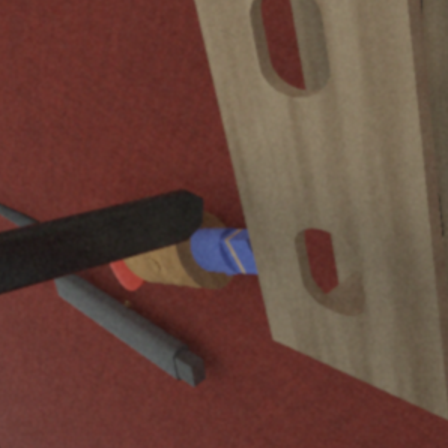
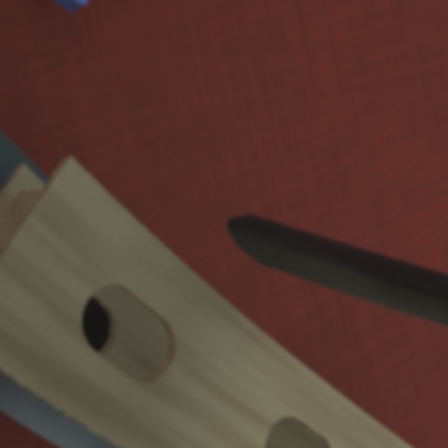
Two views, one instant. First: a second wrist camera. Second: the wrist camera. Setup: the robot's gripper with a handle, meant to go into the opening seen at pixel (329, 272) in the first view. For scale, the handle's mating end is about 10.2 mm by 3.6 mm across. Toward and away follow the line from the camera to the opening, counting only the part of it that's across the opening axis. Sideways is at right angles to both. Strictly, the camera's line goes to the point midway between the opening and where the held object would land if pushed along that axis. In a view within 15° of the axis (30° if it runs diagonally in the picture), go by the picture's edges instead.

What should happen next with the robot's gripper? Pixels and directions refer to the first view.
Swing the handle's rear end 12 deg toward the bottom of the picture and 16 deg to the far side, pivoting on its leading end. Roll it 2 deg counterclockwise, as seen from its rear end. Shift the handle 19.5 mm toward the bottom of the picture and 10.8 mm to the near side. Then slide it straight in.
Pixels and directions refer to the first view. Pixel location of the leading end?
(198, 211)
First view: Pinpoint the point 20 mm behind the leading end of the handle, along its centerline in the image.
(114, 233)
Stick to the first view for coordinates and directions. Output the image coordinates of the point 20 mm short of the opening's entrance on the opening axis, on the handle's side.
(239, 344)
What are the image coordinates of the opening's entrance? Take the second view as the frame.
(130, 334)
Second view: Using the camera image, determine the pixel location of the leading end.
(236, 232)
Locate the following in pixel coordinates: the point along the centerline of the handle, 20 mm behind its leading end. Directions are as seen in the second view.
(348, 270)
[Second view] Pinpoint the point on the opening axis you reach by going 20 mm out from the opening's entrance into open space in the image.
(211, 357)
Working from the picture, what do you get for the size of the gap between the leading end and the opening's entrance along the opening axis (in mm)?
1.2 mm
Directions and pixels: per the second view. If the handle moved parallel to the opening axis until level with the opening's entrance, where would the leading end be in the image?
(231, 232)
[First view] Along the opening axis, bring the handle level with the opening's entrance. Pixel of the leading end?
(202, 208)
